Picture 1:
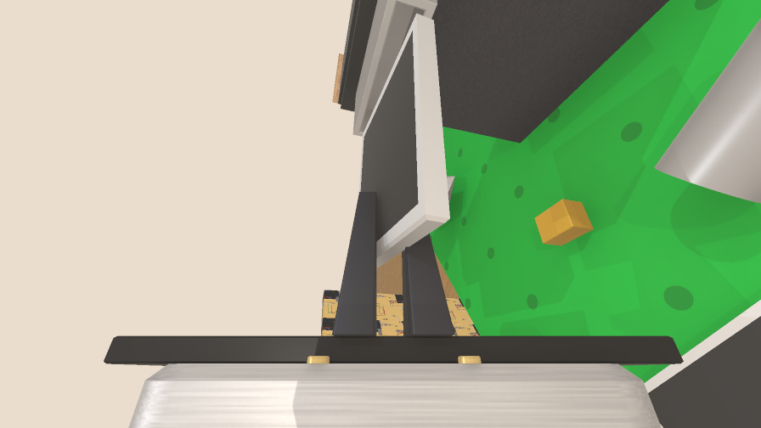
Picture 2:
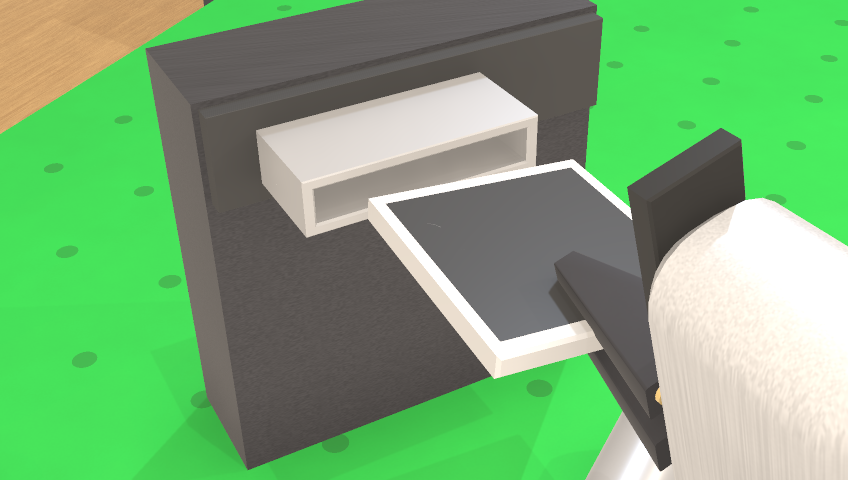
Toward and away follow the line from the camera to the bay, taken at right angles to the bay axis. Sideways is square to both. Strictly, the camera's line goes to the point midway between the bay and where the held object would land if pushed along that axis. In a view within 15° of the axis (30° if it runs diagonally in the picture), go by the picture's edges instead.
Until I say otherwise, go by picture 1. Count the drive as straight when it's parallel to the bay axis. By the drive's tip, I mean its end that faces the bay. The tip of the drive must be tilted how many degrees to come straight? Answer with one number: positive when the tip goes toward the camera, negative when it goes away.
-3.1°
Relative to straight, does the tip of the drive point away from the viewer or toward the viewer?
toward
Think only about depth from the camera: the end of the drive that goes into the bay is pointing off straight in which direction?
Toward the camera
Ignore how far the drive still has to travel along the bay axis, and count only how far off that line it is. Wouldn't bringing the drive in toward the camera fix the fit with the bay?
No
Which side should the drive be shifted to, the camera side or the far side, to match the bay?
The far side, 7.7 mm.
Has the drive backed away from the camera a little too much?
No
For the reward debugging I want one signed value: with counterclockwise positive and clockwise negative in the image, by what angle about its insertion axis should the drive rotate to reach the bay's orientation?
4.3°
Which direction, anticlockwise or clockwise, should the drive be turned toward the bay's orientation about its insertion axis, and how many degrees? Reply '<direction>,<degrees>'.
anticlockwise,4.3
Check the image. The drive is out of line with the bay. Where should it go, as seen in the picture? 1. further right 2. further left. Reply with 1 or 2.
2
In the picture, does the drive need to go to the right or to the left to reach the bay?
It needs to go to the left.
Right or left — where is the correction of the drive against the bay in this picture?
Left
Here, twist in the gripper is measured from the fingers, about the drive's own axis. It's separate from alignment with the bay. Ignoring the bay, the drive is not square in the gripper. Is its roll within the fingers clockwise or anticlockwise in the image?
Clockwise
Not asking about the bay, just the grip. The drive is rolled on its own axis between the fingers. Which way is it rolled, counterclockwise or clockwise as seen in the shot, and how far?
Clockwise, 19.3°
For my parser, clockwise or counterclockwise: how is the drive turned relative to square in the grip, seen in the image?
clockwise
